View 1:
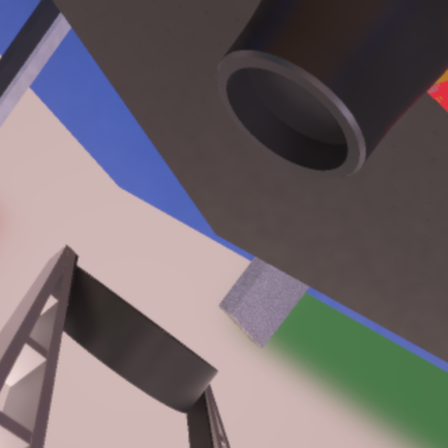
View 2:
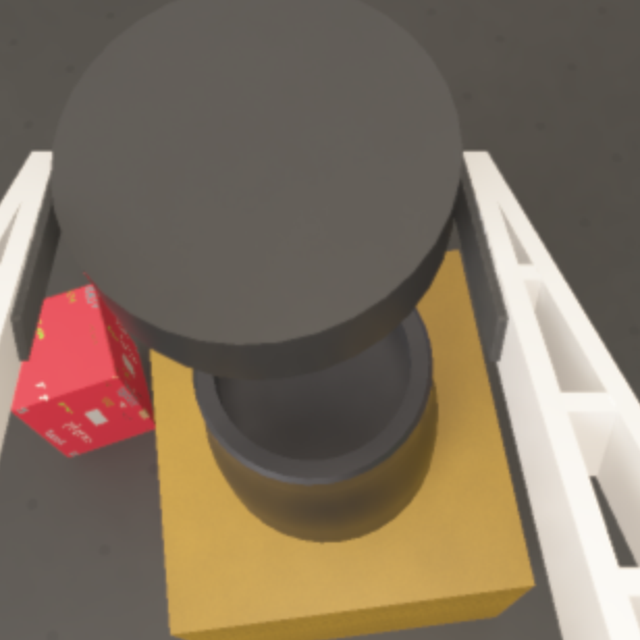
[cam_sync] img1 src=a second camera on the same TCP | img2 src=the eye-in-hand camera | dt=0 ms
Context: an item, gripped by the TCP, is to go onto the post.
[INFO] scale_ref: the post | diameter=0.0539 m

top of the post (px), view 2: [310, 360]
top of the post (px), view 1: [284, 123]
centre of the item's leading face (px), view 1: [144, 315]
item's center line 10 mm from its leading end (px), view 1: [126, 339]
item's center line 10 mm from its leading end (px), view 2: [257, 168]
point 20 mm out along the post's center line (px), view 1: [244, 175]
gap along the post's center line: 73.7 mm
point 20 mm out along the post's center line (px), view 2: [304, 330]
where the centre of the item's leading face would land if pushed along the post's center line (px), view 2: [297, 344]

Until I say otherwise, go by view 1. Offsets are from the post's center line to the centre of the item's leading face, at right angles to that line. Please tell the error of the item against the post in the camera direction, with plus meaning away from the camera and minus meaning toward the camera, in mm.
+4.6 mm

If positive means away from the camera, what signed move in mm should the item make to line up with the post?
-4.6 mm
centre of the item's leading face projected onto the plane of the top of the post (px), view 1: [282, 130]
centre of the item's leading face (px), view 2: [264, 198]

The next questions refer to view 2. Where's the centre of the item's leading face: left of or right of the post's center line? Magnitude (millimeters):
2.1 mm left

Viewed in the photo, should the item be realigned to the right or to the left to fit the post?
Right
